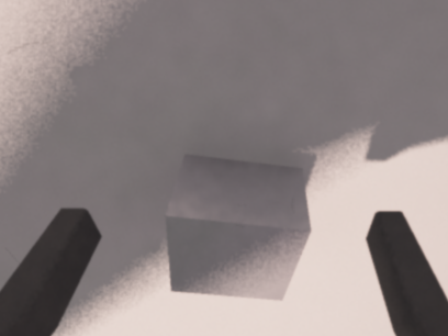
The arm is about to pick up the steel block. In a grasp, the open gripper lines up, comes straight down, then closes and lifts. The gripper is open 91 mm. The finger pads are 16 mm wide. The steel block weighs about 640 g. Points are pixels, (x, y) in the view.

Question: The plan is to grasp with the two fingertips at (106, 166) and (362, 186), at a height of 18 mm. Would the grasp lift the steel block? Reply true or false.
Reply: false
